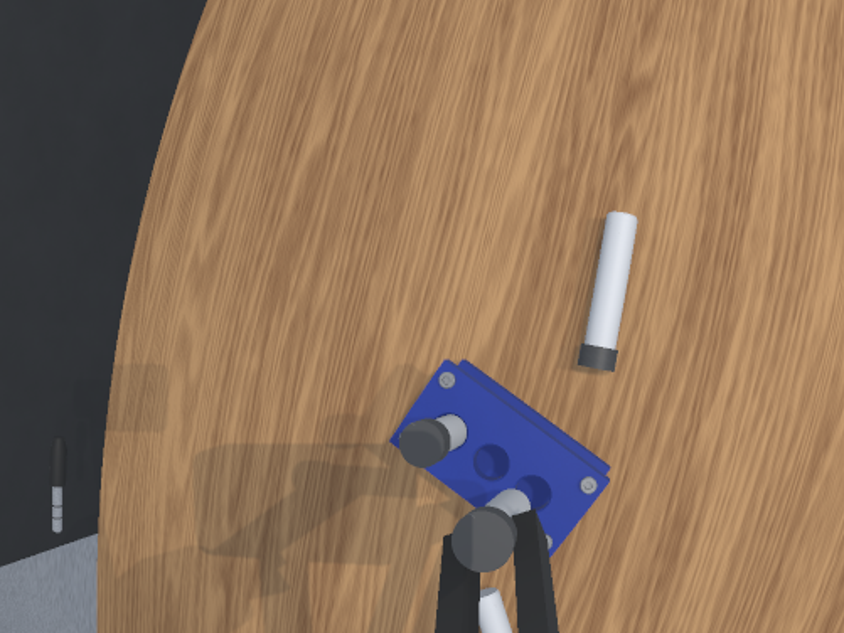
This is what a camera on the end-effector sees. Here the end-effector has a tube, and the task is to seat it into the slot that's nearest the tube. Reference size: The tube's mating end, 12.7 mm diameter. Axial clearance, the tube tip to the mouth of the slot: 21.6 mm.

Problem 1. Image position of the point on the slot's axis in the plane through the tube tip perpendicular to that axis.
(523, 507)
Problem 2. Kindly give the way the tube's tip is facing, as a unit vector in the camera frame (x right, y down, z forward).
[0.14, 0.01, 0.99]
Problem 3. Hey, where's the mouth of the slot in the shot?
(531, 494)
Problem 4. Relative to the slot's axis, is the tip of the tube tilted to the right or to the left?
Left
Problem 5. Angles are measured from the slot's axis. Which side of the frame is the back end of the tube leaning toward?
Right
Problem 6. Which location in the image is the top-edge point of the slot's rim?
(531, 476)
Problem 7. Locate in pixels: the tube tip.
(512, 507)
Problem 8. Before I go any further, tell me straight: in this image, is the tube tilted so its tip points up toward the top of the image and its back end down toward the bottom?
No
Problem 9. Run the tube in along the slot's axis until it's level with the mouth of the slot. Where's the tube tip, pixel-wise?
(521, 494)
